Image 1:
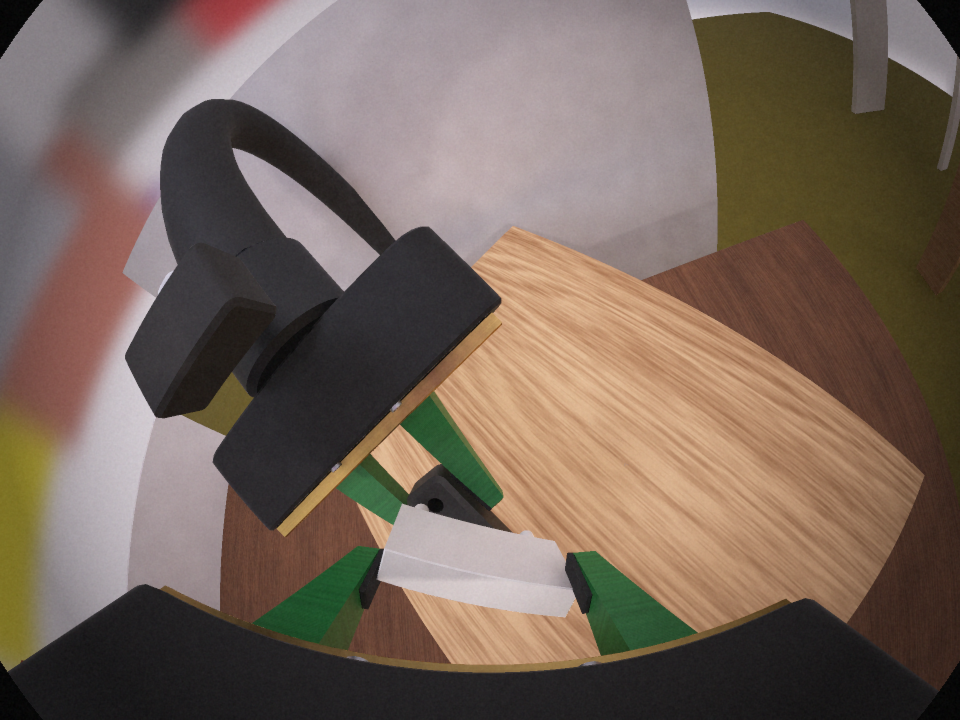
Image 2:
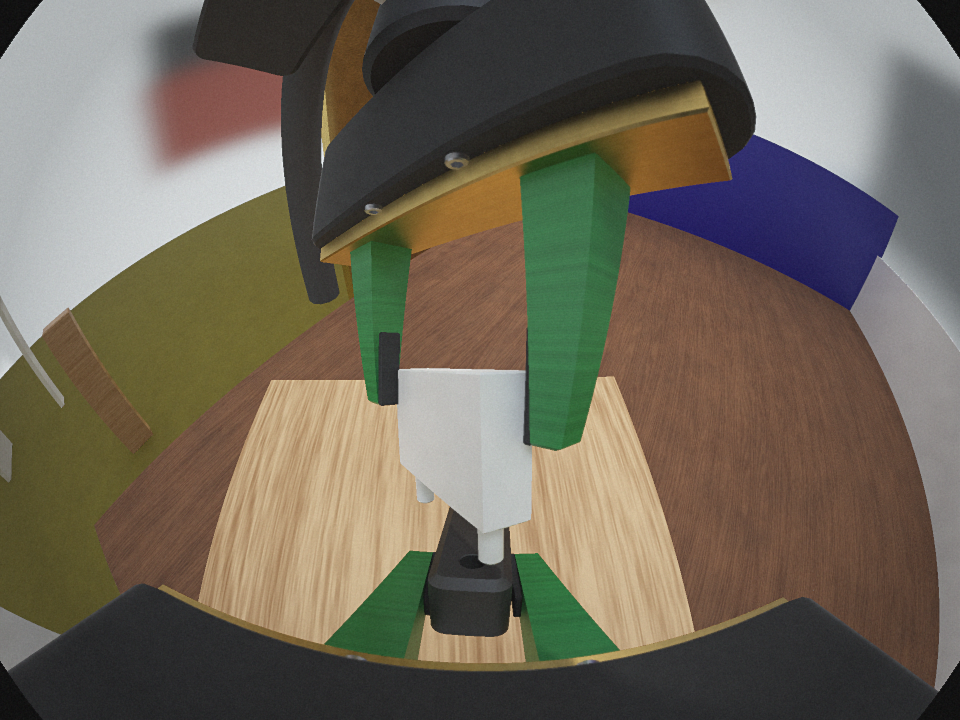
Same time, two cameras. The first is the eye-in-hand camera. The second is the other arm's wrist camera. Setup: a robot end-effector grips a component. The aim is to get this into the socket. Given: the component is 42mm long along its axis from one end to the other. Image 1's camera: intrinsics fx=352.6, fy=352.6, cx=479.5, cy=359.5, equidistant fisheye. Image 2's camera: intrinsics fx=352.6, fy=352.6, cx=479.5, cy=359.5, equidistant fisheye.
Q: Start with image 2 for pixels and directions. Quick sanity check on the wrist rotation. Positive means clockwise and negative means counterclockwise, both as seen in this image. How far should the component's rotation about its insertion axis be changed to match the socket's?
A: 32°

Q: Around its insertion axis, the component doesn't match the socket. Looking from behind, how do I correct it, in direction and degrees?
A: Clockwise by 32°

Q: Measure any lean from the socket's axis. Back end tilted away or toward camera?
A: away

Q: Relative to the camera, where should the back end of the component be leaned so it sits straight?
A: Toward the camera

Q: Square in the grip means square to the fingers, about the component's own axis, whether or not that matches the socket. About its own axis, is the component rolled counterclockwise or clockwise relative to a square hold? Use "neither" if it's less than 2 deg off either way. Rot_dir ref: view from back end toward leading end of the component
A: Clockwise

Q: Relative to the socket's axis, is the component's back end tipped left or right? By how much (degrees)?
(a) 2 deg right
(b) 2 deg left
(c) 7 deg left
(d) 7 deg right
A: b

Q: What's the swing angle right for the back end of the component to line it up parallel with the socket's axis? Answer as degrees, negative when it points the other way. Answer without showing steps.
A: 2

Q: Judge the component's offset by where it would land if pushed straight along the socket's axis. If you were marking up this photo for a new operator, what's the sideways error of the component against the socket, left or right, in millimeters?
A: Left, 6.8 mm

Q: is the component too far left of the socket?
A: yes

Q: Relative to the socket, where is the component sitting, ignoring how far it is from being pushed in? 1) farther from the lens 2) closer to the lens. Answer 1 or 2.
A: 2

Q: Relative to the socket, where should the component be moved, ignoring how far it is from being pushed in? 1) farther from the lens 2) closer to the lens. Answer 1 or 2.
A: 1
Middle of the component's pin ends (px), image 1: x=474, y=524
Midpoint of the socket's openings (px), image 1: x=471, y=541
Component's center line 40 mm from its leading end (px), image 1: x=480, y=587
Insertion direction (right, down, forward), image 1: [0.00, 0.00, 1.00]
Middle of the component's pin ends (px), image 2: x=452, y=525
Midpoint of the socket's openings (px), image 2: x=477, y=521
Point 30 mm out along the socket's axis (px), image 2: x=479, y=418
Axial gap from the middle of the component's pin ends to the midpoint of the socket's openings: 1.3 mm
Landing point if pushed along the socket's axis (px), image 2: x=452, y=530
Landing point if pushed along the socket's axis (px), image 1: x=474, y=522

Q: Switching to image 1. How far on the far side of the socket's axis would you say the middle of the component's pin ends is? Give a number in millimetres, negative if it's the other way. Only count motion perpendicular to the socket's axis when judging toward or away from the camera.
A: -8.4

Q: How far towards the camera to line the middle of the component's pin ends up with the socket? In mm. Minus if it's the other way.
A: -8.4
